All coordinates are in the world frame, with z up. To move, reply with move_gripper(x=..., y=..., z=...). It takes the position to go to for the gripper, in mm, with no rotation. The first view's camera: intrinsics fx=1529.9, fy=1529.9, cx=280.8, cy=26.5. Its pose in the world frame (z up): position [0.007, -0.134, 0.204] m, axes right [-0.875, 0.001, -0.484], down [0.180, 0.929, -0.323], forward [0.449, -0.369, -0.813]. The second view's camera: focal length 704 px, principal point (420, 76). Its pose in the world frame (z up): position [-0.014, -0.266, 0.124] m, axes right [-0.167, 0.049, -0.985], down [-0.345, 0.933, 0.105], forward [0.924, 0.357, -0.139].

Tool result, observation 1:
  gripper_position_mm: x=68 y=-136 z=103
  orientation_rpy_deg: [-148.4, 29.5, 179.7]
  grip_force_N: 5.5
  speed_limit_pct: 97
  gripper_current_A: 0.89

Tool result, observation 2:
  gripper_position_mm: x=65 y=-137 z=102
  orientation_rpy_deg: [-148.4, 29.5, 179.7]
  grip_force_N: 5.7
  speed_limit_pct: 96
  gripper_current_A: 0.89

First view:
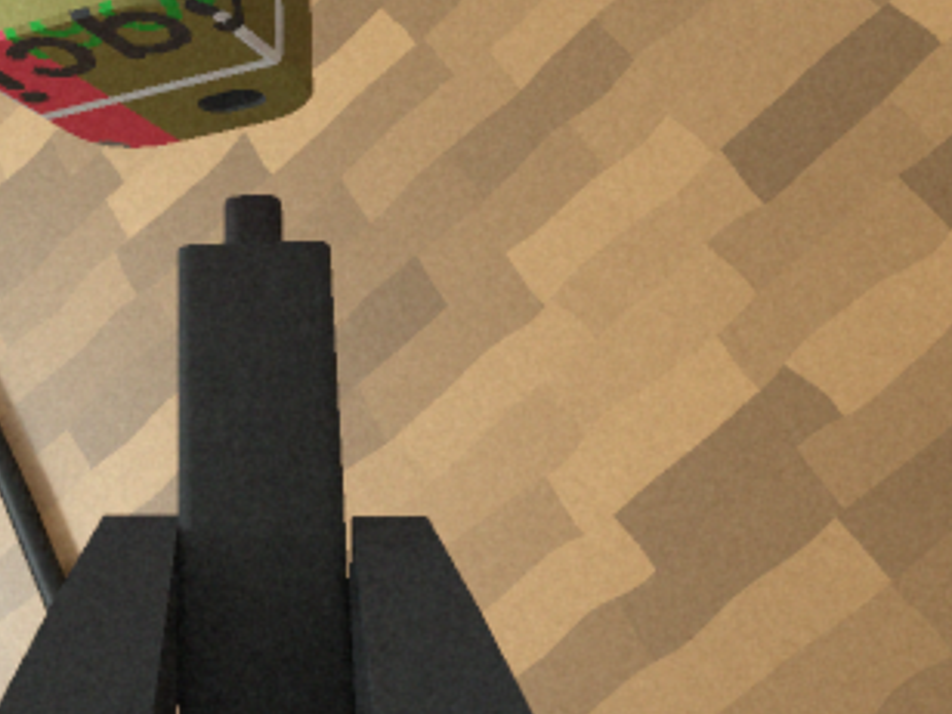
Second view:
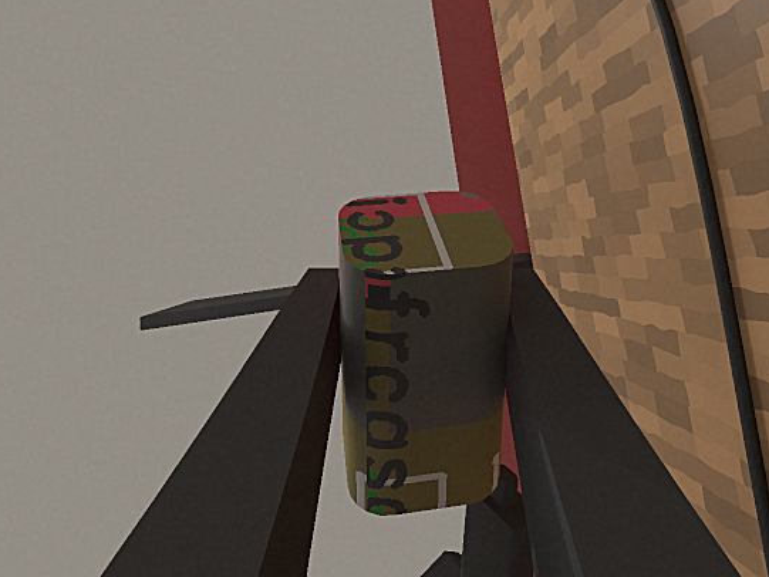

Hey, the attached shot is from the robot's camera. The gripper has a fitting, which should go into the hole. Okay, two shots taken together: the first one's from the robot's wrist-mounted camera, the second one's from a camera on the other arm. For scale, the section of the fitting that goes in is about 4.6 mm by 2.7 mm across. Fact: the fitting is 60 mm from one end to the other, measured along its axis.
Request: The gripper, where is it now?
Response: x=65 y=-137 z=102

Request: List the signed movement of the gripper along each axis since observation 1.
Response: x=-3 y=-1 z=-1

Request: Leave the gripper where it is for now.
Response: move_gripper(x=65, y=-137, z=102)

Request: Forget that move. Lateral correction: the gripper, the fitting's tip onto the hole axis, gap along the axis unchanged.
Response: move_gripper(x=62, y=-138, z=110)

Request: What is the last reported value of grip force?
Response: 5.7 N
